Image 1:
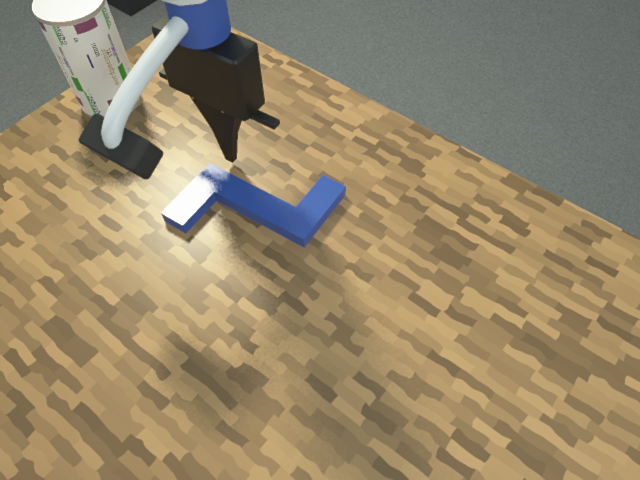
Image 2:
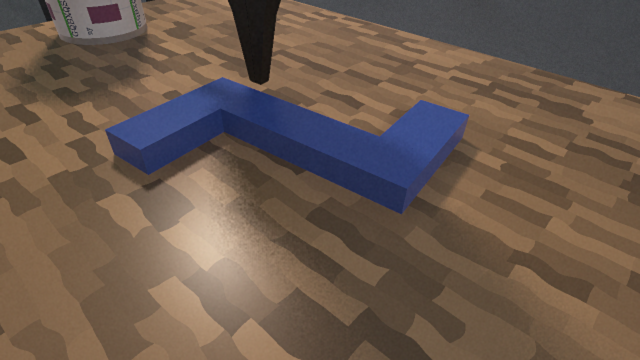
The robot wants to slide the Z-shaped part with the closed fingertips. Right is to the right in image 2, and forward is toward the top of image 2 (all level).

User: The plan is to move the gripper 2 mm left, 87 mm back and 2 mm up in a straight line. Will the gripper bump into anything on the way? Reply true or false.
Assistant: true
